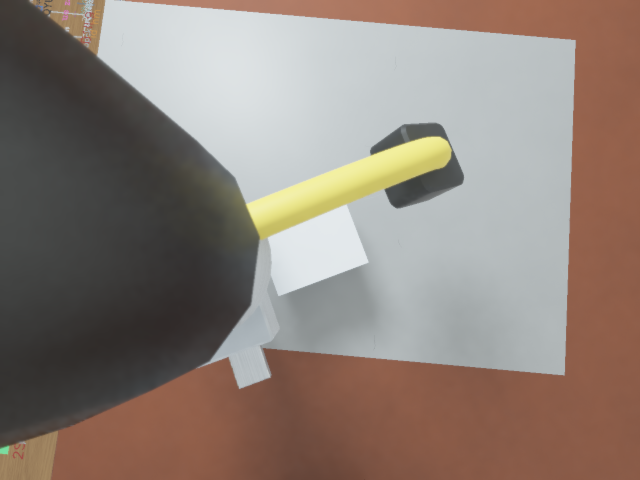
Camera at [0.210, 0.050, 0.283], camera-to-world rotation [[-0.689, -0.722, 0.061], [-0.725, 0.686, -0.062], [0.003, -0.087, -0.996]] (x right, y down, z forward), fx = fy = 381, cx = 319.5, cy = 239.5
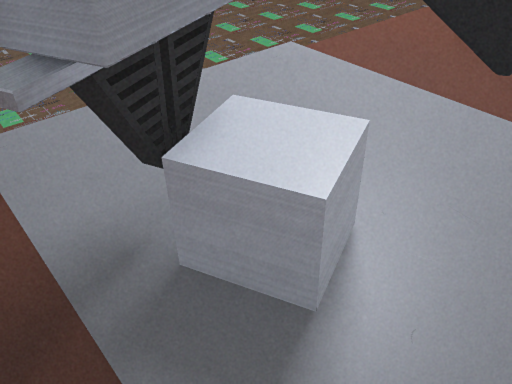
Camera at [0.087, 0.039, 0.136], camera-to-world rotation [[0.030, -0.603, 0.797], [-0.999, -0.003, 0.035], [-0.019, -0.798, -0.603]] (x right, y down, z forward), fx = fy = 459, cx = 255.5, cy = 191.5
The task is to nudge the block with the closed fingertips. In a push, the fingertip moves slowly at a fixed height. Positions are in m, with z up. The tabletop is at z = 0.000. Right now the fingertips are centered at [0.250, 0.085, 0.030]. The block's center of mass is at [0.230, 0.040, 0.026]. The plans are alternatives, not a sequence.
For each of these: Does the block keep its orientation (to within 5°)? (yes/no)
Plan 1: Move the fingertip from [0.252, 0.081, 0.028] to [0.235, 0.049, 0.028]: yes
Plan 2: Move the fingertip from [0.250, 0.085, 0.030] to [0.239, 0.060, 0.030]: yes
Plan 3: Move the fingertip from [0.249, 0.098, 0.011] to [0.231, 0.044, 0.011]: yes
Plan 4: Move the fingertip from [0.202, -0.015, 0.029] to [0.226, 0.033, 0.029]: yes
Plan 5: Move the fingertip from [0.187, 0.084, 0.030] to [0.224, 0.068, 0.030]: no
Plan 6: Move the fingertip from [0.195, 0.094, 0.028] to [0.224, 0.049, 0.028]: no
